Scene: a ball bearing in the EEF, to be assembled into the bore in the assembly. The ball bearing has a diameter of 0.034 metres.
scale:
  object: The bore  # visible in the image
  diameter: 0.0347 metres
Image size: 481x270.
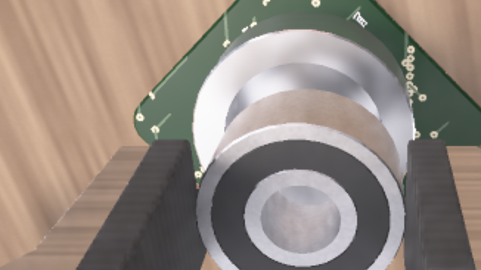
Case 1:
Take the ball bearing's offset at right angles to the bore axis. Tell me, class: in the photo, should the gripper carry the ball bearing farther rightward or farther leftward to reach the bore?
It should carry it farther leftward.
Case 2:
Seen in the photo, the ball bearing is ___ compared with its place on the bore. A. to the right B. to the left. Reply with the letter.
A
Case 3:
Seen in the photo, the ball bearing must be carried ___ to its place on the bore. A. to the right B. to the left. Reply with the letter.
B
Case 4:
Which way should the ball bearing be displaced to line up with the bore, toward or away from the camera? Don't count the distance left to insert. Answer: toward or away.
away
